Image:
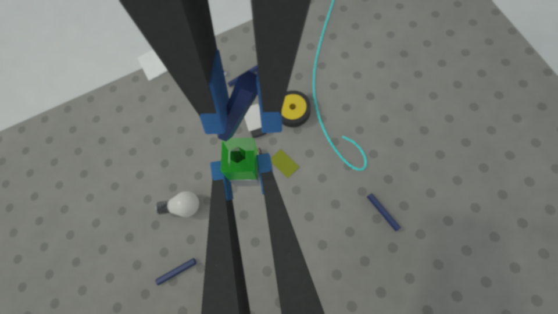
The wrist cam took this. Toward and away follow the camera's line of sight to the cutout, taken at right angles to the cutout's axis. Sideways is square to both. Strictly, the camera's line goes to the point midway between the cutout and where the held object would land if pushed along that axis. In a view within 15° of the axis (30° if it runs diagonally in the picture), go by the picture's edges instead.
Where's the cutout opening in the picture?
(237,154)
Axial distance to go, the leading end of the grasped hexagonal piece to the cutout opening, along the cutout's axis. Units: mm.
25 mm
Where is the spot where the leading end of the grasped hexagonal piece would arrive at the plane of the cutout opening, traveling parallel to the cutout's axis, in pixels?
(232,148)
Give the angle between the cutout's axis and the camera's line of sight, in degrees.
19
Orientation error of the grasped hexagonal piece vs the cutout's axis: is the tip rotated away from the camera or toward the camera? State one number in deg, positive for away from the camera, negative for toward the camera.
11
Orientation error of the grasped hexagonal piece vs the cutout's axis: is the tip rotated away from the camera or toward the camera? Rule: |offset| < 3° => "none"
away
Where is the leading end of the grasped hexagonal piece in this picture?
(224,133)
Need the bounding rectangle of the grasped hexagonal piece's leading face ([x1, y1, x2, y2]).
[216, 125, 232, 141]
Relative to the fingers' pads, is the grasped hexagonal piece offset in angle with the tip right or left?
left
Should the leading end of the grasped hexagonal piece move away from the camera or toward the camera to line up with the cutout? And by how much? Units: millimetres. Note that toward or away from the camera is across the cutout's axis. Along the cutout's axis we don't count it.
5 mm toward
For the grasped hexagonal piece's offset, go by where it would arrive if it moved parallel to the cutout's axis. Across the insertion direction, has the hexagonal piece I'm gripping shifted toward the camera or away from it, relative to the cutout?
It has shifted away from the camera.
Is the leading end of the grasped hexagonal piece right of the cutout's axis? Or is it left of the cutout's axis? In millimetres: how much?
1 mm left
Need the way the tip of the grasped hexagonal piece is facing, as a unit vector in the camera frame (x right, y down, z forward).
[-0.33, 0.26, 0.91]
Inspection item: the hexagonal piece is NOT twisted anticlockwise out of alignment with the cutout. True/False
False
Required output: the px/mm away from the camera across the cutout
1.6
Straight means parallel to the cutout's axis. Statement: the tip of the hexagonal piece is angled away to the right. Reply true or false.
false
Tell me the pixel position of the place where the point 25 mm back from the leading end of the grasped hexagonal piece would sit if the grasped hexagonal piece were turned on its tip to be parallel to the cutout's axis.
(212,112)
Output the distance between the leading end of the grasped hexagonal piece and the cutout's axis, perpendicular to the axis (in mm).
5
